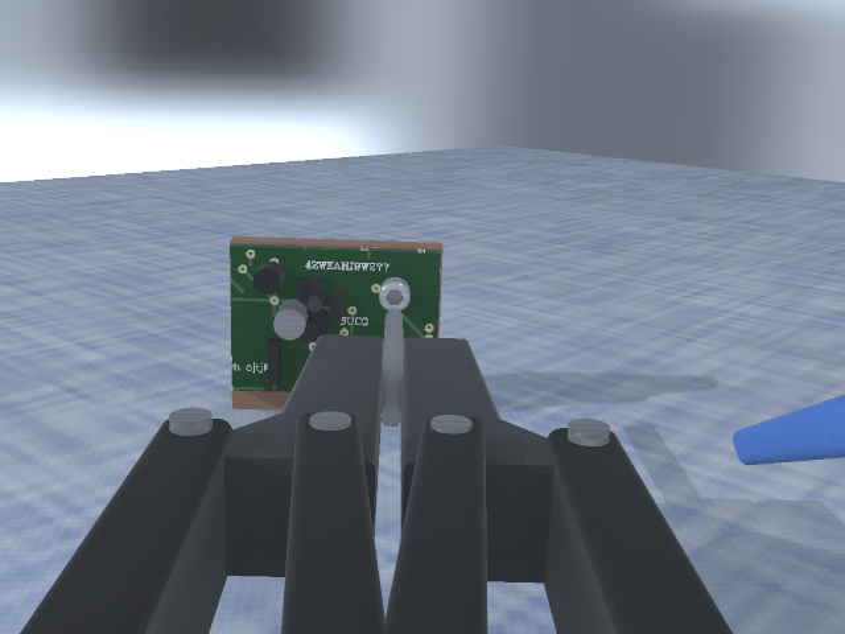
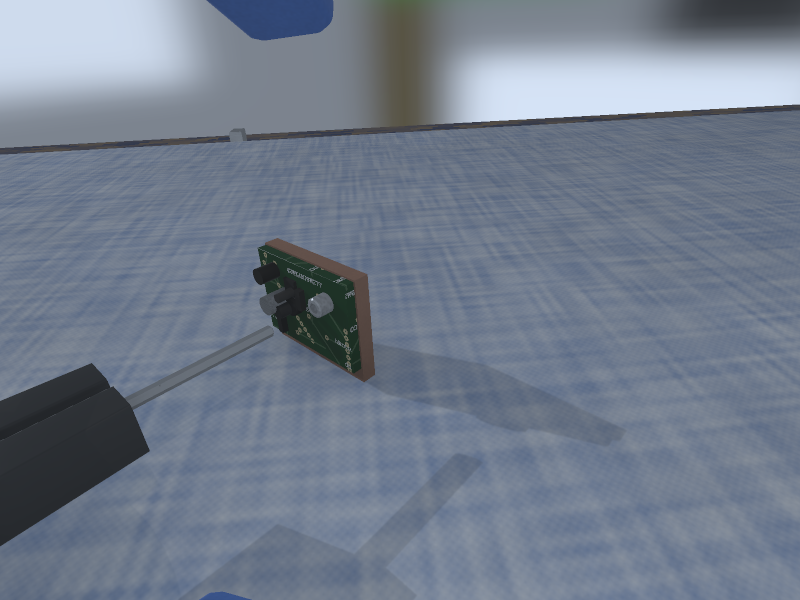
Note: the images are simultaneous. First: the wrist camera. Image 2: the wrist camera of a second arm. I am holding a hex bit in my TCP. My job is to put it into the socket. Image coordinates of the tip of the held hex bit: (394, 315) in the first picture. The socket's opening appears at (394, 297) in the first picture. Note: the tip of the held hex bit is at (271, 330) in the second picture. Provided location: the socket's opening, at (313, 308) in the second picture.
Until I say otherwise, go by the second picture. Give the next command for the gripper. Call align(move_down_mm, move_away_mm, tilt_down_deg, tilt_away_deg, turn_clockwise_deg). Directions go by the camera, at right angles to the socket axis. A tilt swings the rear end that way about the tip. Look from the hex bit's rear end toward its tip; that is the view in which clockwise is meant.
align(0.1, 0.1, 0, 0, 0)

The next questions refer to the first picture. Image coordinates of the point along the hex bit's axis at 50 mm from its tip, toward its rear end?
(391, 403)

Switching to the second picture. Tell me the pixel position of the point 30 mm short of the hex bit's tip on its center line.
(168, 383)

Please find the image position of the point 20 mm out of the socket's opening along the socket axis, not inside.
(257, 337)

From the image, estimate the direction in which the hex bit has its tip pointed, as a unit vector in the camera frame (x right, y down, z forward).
[0.67, -0.39, 0.63]

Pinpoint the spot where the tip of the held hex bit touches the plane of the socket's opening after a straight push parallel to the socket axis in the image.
(313, 308)

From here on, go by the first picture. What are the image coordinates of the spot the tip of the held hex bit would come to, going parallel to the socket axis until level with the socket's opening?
(394, 296)

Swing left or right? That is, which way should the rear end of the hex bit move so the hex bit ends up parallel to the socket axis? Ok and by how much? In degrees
0°
